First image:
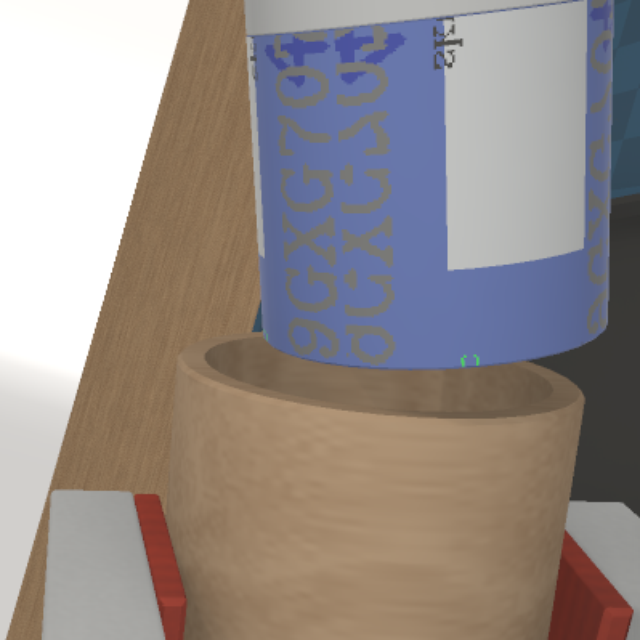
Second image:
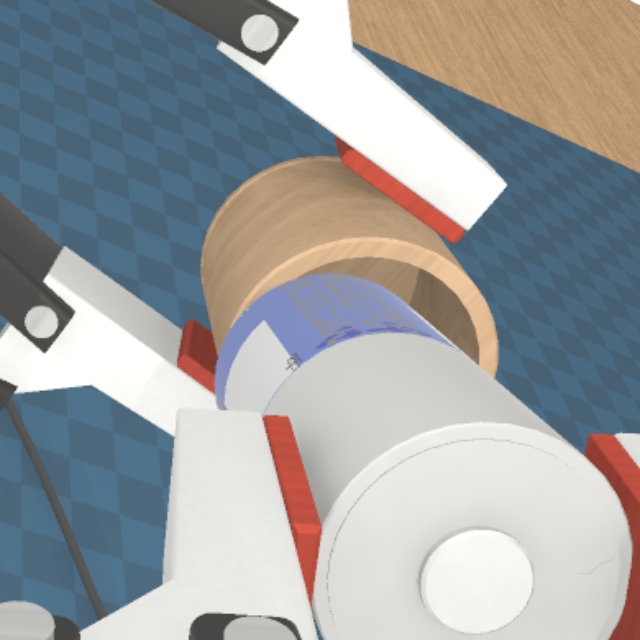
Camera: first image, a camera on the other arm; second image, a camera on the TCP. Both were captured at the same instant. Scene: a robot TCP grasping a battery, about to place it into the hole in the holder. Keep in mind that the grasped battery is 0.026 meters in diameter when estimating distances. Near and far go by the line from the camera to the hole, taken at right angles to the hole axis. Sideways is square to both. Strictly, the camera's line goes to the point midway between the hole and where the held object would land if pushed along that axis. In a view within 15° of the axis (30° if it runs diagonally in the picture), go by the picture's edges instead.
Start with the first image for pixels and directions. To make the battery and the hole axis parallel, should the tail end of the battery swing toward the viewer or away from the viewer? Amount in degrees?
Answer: Away, 4 degrees
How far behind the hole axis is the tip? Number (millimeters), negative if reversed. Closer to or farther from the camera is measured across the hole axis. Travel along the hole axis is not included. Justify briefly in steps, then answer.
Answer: The first image: tip at (427, 328), hole at (372, 368)
The second image: tip at (323, 379), hole at (359, 365)
Let g be the gap along the axis, d the offset away from the first image's camera, and s the offset to the right in the first image
s ≈ 4.0 mm
In the first image it looks 3.7 mm out along the axis: 0.98 g + 0.21 d = 3.7
In the second image it looks -0.1 mm out along the axis: 0.47 g + 0.87 d + 0.16 s = -0.1
Solving: g = 4.5 mm, d = -3.3 mm
Answer: -3.3
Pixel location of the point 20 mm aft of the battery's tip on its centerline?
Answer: (422, 76)
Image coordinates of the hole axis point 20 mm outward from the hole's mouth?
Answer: (399, 129)
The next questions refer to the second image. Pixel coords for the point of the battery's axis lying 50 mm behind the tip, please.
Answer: (473, 576)
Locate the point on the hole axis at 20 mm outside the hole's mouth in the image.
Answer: (396, 447)
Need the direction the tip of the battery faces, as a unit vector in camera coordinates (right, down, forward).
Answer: [0.00, -0.22, 0.98]
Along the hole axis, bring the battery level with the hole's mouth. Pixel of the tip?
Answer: (317, 363)
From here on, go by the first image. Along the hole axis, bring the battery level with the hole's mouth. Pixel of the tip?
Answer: (421, 381)
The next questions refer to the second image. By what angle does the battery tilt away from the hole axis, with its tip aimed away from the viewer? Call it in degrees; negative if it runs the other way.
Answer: 6
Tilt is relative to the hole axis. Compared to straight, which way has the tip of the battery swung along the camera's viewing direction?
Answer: Away from the camera
